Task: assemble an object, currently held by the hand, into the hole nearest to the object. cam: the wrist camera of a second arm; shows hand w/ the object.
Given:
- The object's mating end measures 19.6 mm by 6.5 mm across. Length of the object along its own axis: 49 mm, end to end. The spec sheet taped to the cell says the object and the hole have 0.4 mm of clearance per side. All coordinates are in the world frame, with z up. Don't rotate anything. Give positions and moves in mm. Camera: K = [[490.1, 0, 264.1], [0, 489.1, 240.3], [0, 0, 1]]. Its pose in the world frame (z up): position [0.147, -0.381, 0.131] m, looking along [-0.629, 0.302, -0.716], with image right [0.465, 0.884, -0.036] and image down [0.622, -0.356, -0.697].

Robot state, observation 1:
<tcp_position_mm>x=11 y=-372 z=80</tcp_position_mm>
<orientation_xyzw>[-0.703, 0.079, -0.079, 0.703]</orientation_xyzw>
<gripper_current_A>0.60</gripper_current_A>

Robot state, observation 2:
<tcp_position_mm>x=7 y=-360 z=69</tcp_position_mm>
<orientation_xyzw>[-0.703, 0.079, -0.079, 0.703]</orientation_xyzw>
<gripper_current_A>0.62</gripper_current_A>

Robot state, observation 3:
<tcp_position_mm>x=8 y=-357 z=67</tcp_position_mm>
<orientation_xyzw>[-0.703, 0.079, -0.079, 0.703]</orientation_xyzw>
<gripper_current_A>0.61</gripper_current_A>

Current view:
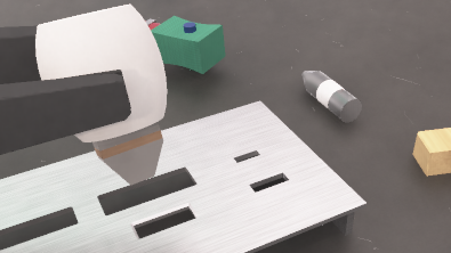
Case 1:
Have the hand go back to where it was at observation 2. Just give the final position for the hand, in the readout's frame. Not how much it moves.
x=7 y=-360 z=69

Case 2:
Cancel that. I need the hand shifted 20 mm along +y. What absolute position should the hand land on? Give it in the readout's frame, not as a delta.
x=8 y=-337 z=67
